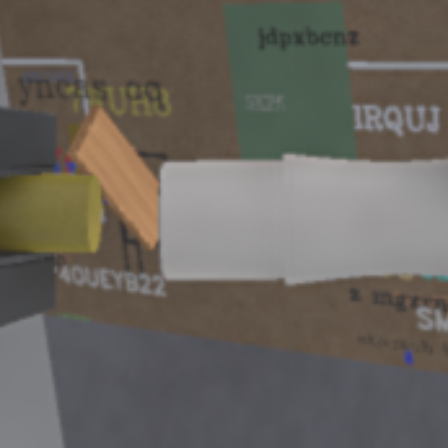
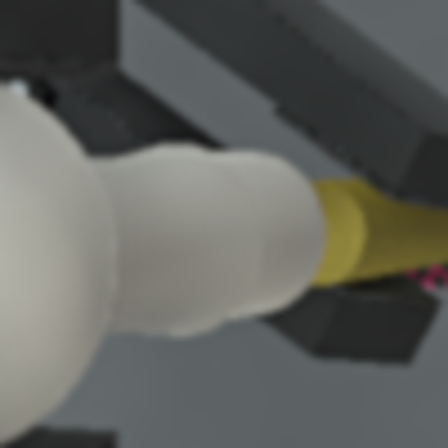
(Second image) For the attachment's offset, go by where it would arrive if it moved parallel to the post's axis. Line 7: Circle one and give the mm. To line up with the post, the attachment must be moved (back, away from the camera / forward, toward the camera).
Forward, toward the camera, 2.4 mm

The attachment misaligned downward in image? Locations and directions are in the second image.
No

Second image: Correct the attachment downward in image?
Yes

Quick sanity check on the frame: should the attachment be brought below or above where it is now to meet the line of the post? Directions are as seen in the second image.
Below
